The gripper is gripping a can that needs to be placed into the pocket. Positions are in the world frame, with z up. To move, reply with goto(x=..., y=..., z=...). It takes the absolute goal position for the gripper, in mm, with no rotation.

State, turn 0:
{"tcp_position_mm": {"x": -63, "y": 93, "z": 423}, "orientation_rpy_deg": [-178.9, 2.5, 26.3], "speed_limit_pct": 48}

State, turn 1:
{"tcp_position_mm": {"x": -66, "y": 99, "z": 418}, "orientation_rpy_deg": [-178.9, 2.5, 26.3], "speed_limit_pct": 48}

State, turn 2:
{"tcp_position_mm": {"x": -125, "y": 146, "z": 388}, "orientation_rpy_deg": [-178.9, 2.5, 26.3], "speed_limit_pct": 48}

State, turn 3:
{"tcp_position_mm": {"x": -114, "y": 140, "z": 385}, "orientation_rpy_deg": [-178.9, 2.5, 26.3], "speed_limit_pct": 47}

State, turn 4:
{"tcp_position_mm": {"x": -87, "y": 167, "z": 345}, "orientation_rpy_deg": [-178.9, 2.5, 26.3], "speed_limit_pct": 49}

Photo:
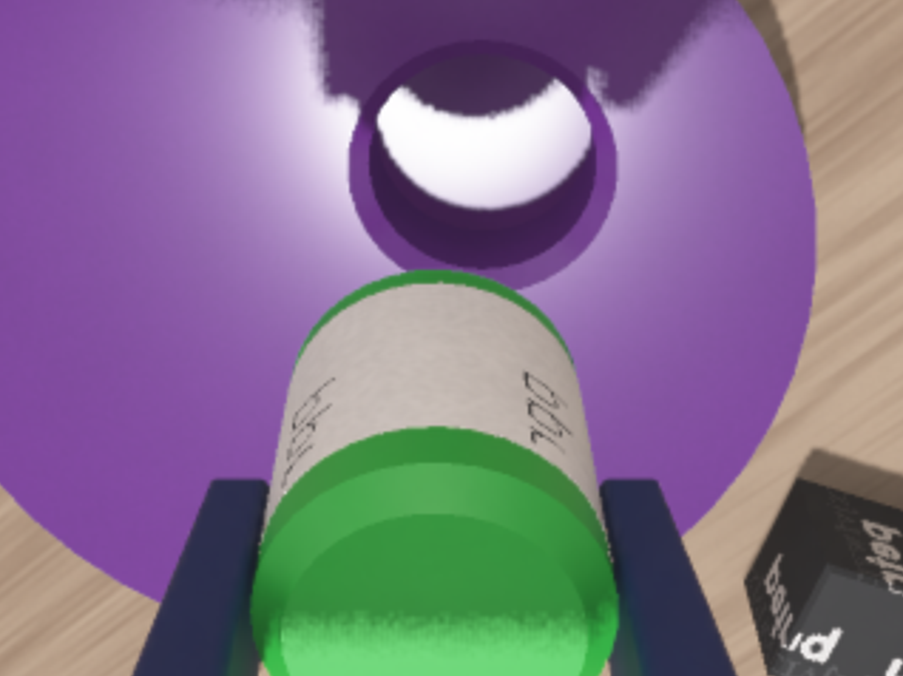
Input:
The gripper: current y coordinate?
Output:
167 mm
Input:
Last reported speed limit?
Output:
49%
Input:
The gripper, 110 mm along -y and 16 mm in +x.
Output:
goto(x=-71, y=57, z=345)
